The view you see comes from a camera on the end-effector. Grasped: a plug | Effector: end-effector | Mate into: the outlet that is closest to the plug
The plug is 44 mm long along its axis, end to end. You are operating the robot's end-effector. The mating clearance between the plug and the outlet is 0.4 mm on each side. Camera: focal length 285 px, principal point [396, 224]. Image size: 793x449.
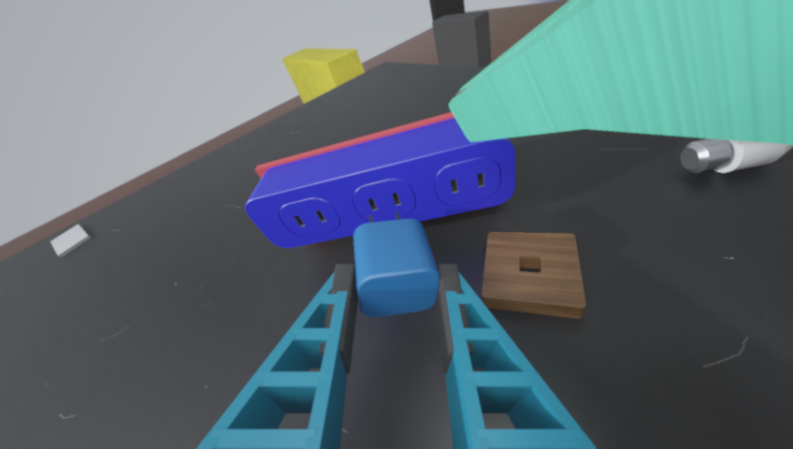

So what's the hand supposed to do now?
Swing the plug's rear end 9 degrees left and 3 degrees to the far side, pivoting on its leading end. Roll it 16 degrees counterclockwise, as seen from its rear end. Then slide it straight in.
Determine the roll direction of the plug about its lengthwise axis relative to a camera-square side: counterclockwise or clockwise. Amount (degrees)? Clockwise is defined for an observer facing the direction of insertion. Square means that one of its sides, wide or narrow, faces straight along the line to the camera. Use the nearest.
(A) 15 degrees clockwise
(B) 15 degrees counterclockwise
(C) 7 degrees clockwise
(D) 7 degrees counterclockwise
C
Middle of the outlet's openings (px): [384, 201]
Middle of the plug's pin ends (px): [384, 218]
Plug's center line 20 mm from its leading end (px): [390, 248]
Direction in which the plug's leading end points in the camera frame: [-0.16, -0.64, 0.75]
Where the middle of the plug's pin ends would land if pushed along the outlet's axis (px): [384, 201]
